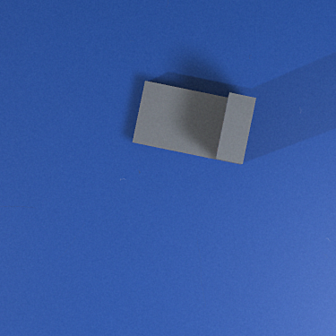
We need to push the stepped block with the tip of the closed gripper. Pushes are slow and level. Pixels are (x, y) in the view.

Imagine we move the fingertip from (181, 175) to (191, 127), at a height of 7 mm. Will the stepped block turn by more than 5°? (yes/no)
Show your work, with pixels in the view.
In the view, it goes mostly up.
The center of mass is at (211, 125).
The push's line passes left of the center of mass.
Pushing up, left of the center of mass, turns it clockwise.
Answer: yes
